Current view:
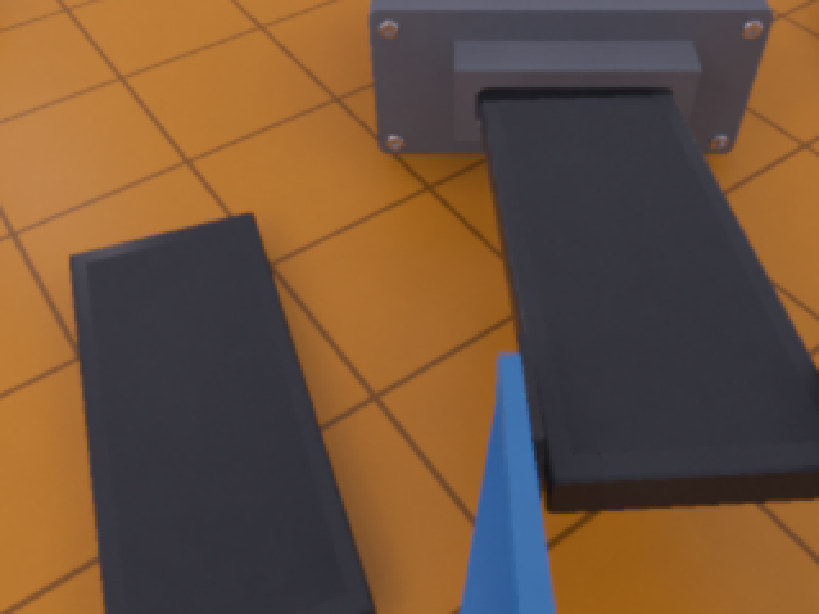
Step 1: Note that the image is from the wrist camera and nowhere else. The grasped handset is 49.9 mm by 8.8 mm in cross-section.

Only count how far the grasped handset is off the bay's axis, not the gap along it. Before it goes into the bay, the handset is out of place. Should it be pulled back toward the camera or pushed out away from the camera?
Pushed out

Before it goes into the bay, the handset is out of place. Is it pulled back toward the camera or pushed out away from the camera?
Pulled back

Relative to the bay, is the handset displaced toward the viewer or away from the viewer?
Toward the viewer

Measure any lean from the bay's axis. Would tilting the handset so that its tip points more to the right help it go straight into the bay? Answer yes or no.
yes

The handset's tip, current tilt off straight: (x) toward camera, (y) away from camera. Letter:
y
